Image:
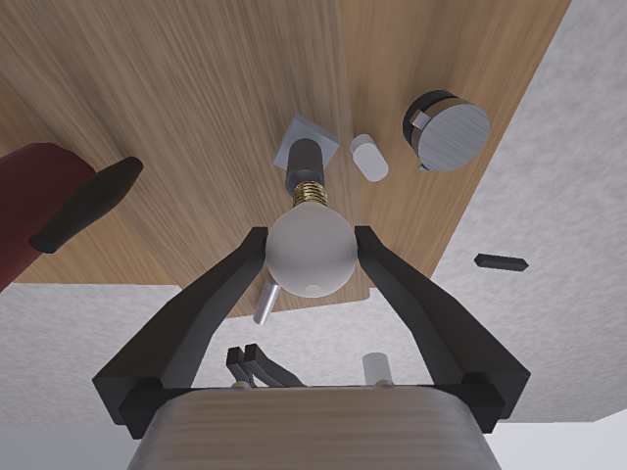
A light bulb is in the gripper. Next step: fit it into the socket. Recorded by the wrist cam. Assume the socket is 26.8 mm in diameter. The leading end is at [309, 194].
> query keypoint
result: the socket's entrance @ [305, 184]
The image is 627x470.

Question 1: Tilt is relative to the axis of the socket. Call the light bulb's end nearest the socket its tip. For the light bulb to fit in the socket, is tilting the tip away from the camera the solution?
Yes
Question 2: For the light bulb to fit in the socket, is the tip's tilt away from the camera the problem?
No
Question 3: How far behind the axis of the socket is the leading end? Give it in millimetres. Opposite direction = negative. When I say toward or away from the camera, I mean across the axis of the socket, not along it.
+0.6
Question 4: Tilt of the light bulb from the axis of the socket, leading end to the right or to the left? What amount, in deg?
left, 1 degree
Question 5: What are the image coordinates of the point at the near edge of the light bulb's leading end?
[309, 181]
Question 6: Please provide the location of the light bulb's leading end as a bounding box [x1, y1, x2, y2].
[294, 181, 324, 206]
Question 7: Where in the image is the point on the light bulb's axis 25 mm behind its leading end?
[310, 215]
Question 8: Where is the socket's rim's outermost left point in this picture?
[288, 184]
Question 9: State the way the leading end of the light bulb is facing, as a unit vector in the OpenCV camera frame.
[-0.03, -0.70, 0.72]
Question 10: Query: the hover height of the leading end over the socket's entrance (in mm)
13.7 mm
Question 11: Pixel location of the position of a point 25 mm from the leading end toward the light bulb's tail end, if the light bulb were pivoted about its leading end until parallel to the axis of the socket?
[309, 213]
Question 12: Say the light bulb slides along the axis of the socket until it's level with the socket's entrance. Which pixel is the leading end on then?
[309, 185]
